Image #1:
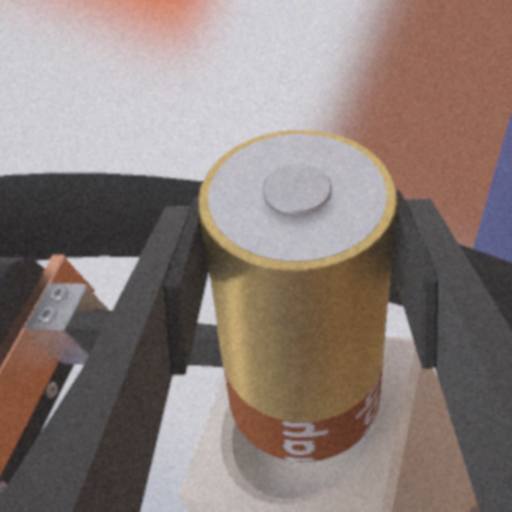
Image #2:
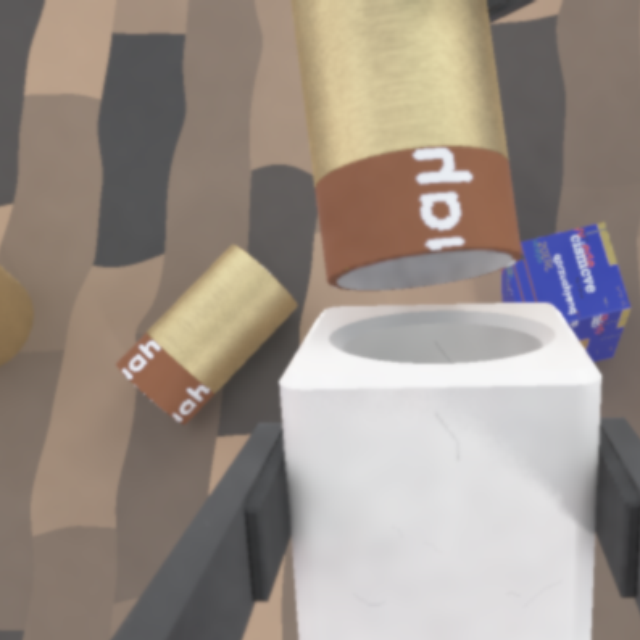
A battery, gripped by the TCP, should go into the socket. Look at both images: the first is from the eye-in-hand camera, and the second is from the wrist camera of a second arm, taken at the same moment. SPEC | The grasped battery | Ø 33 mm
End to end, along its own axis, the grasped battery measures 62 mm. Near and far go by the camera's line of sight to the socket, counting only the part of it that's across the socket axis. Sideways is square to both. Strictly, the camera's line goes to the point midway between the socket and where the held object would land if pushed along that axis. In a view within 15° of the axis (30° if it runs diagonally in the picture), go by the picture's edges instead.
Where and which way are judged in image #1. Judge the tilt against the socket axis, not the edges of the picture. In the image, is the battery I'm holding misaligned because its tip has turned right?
No

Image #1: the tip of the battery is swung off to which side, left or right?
left

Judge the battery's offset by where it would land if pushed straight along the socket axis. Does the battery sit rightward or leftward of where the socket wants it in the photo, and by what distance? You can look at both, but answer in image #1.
Rightward, 5 mm
